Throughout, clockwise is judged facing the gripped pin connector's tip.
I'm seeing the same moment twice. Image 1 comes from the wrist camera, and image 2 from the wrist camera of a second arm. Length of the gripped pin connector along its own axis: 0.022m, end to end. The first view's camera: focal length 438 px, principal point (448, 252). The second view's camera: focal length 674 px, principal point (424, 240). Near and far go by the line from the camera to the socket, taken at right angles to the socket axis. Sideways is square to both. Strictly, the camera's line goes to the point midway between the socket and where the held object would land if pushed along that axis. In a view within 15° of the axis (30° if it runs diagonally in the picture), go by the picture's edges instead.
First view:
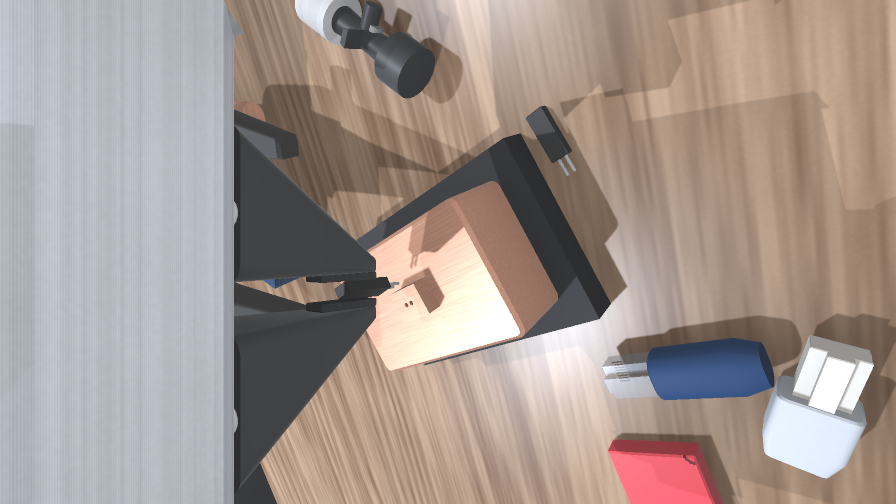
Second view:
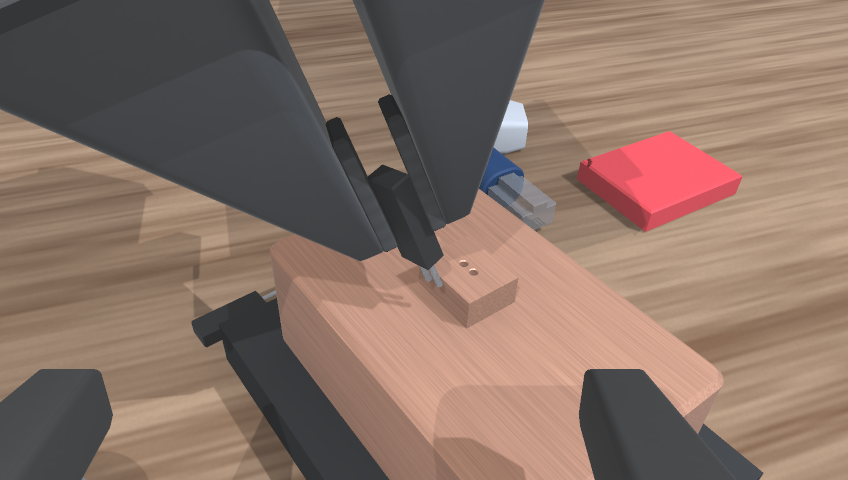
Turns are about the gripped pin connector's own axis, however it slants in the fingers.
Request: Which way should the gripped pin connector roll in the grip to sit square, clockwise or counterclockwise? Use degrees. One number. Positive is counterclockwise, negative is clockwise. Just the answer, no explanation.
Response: +29

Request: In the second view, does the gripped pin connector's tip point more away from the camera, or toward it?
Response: away

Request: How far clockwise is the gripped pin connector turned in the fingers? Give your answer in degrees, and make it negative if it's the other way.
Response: +29
